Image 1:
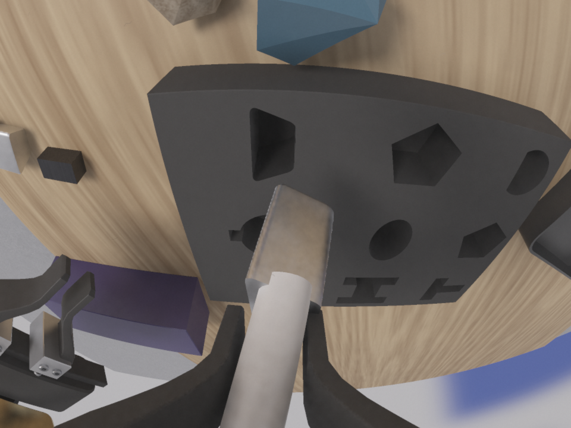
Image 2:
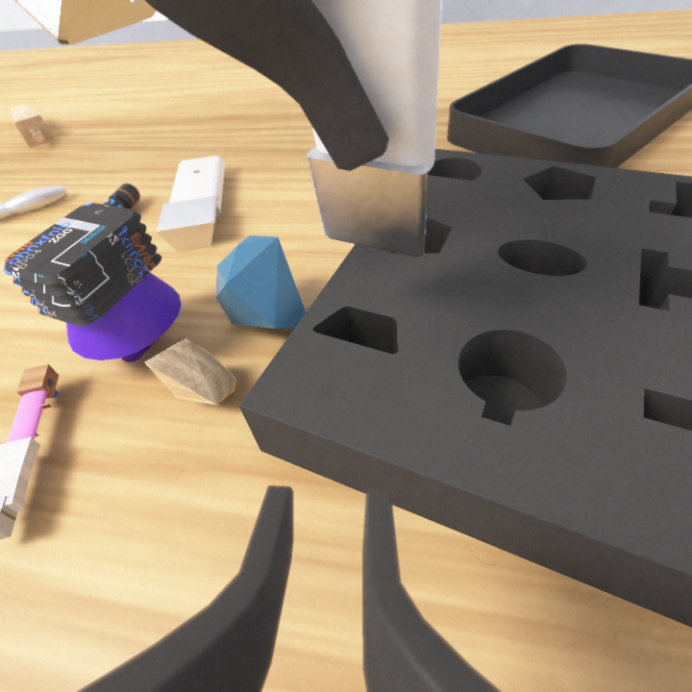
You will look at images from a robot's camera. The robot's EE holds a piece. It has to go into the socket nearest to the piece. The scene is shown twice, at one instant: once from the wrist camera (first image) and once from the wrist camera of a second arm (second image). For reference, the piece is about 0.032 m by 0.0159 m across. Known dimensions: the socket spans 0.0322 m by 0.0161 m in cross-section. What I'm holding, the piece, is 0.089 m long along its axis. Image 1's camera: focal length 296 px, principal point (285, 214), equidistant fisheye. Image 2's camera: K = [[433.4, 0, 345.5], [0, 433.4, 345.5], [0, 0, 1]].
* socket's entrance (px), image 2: (361, 326)
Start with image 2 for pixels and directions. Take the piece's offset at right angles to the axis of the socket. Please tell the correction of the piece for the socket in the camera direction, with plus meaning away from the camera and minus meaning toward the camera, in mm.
-8 mm
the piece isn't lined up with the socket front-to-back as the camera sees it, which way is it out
back, away from the camera
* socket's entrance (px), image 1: (272, 147)
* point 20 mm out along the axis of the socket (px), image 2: (357, 283)
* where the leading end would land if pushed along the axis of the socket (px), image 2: (383, 309)
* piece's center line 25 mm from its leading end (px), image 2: (374, 157)
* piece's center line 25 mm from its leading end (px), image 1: (286, 304)
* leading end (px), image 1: (303, 226)
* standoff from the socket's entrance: 33 mm
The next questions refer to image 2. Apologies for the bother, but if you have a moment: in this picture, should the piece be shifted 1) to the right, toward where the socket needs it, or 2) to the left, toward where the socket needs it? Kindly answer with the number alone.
2
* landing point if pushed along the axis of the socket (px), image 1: (302, 158)
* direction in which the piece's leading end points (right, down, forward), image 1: [0.20, -0.73, 0.66]
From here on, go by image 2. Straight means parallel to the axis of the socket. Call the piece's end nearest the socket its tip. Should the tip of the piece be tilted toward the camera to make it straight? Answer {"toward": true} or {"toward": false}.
{"toward": true}
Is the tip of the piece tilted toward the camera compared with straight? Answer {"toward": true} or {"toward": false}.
{"toward": false}
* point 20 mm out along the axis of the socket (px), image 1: (268, 183)
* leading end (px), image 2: (380, 230)
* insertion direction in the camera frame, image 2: [0.09, 0.66, 0.74]
